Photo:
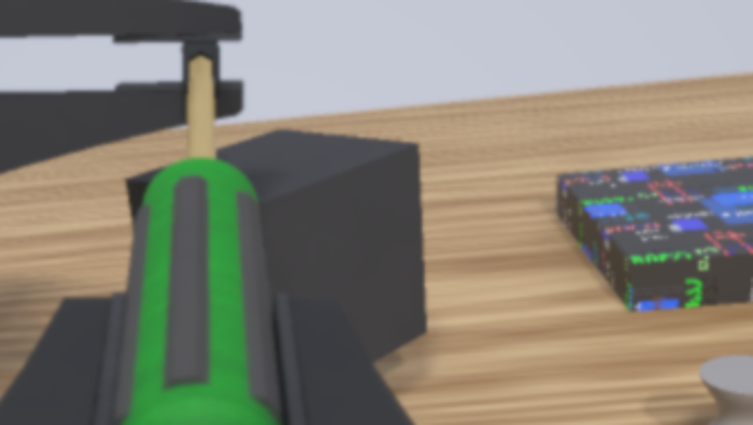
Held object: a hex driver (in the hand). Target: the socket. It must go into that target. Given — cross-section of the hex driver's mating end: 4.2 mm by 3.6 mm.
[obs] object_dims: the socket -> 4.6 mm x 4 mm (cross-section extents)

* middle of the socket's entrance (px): (201, 65)
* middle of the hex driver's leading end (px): (201, 67)
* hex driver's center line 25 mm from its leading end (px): (201, 119)
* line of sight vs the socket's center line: 3 degrees
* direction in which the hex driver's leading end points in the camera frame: [-0.03, -0.54, 0.84]
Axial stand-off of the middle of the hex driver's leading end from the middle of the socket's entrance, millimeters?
Unclear when looking along the axis: roughly 0 to 20 mm. A look from the side would help.
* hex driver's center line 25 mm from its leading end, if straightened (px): (201, 75)
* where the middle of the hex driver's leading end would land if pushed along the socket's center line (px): (201, 65)
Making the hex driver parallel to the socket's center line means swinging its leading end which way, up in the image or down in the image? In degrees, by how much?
15 degrees down
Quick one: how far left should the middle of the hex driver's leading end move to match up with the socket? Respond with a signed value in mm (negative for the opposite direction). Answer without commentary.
0.0
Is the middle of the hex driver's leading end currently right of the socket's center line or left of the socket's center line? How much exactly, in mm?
0.0 mm
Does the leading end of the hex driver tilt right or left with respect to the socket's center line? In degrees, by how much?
0 degrees
